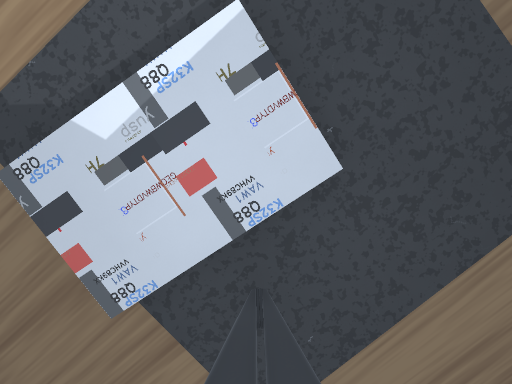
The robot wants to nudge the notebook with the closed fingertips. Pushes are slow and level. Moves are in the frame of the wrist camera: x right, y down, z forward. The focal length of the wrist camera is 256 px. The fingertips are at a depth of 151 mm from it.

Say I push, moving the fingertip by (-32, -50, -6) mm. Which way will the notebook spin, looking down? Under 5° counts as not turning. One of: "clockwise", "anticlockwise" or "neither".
neither

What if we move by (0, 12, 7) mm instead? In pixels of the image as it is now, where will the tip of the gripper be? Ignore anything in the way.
(258, 305)
